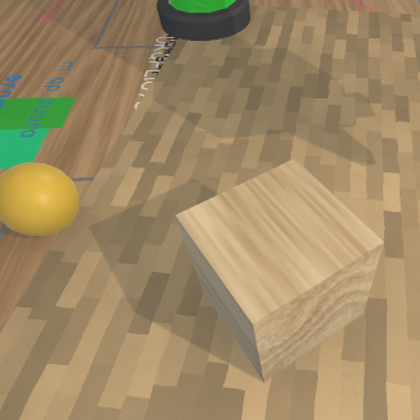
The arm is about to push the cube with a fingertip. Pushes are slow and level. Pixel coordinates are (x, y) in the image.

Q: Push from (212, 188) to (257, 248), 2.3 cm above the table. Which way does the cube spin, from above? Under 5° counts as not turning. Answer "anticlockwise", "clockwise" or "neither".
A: neither
